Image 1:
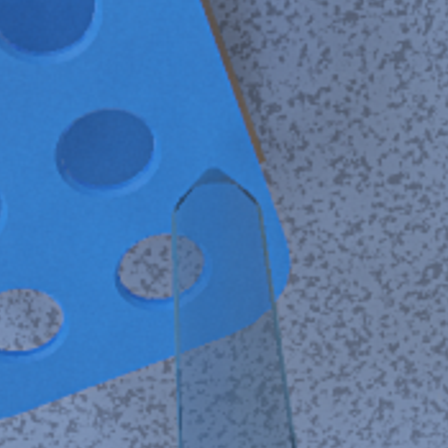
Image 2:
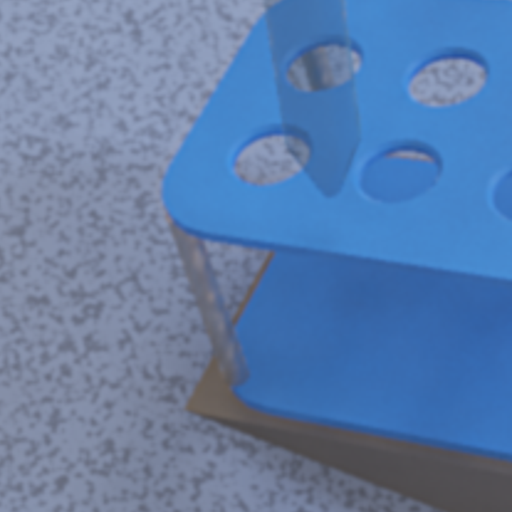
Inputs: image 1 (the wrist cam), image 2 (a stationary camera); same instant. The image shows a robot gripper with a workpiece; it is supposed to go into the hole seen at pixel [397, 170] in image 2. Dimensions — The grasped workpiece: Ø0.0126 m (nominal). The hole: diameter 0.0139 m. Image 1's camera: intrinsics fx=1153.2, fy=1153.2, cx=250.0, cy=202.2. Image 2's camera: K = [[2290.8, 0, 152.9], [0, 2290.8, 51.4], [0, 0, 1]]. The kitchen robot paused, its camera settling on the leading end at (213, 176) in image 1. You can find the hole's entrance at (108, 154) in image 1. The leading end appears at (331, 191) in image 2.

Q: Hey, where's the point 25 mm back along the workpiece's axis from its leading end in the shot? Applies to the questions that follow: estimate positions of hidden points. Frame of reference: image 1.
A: (222, 282)
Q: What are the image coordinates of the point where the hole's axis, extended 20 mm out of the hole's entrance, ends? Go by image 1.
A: (125, 232)
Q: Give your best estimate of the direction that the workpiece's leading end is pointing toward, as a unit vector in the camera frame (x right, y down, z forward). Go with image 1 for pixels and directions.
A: [-0.07, -0.56, 0.83]
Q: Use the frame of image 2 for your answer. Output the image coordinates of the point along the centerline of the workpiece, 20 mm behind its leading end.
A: (317, 94)
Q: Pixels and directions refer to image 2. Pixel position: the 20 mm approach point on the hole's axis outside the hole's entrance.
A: (374, 84)
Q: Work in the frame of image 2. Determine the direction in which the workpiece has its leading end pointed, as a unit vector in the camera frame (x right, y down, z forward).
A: [0.16, 0.82, 0.55]
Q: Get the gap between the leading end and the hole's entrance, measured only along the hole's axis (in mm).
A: 7.0
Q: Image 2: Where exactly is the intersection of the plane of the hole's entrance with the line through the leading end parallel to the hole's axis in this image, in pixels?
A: (339, 220)
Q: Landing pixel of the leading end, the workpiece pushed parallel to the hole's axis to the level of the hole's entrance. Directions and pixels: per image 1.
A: (204, 151)
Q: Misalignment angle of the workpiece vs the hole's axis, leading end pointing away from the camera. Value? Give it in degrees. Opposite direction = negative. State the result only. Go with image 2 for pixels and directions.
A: -5
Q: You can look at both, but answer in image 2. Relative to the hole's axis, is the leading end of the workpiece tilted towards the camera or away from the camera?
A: Towards
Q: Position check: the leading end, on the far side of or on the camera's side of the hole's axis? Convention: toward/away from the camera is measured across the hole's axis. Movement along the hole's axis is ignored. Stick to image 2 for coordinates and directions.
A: Camera's side
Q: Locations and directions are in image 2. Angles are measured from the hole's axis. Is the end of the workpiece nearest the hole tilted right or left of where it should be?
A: left
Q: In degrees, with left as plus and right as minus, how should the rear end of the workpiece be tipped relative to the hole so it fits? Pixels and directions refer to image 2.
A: +6°
